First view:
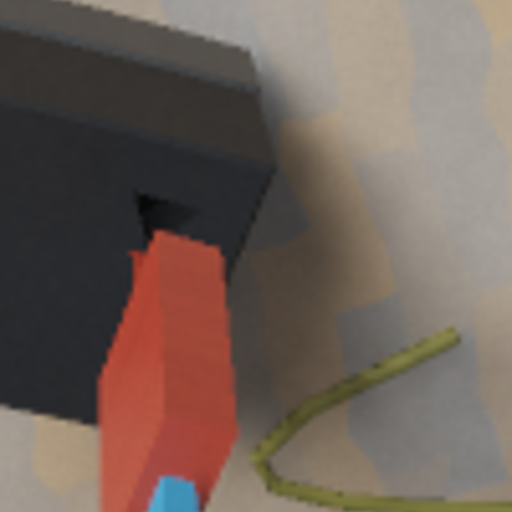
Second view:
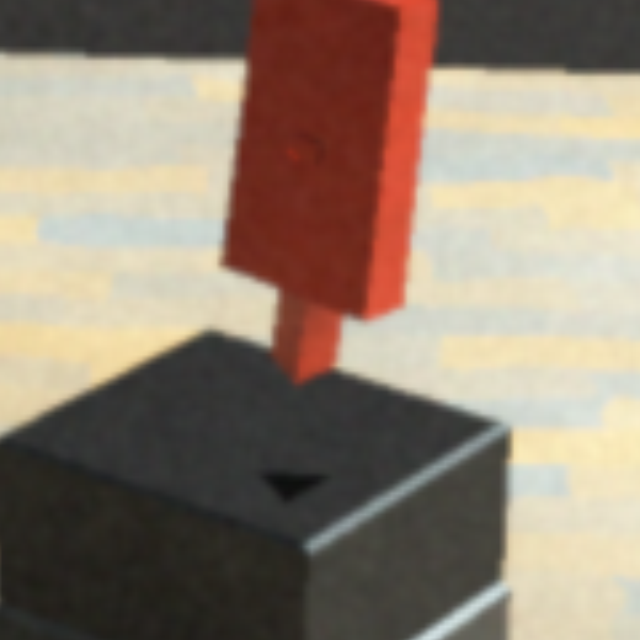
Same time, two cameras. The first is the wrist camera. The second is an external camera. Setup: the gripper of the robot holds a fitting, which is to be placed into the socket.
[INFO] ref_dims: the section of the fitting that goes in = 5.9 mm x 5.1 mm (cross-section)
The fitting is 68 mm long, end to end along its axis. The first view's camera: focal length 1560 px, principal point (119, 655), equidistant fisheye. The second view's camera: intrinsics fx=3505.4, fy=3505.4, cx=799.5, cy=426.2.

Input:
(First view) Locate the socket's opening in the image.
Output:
(161, 218)

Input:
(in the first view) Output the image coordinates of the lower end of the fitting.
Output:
(156, 274)

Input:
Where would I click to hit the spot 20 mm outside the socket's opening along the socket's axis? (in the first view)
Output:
(178, 334)

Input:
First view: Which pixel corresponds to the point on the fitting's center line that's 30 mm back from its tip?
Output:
(165, 460)

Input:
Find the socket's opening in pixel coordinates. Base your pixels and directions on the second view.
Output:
(290, 483)

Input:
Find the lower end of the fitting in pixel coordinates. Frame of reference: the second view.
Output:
(301, 368)

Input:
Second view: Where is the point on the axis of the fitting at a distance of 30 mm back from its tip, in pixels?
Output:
(341, 41)

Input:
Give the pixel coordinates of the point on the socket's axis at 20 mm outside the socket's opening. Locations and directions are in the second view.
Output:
(295, 274)

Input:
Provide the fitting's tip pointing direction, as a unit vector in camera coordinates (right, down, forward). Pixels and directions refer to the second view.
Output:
[-0.17, 0.90, 0.39]

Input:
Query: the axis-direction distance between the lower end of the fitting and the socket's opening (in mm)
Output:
10.7 mm

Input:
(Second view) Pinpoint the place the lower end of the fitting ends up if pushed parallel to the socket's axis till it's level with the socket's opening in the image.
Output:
(298, 478)

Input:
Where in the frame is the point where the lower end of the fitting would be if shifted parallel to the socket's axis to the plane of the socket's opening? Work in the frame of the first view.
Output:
(149, 215)

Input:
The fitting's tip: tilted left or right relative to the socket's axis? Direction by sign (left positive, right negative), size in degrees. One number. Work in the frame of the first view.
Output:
-2

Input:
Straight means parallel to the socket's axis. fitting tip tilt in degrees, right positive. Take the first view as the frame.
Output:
2

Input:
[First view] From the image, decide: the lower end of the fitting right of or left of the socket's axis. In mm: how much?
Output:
Left, 1.1 mm

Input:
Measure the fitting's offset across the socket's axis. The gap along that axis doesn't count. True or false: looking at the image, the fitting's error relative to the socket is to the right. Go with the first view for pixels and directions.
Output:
False

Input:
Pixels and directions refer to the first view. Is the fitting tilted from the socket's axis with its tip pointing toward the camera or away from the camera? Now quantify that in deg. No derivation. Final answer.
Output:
Away, 5 deg

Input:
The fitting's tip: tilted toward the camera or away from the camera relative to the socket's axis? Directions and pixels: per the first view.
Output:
Away
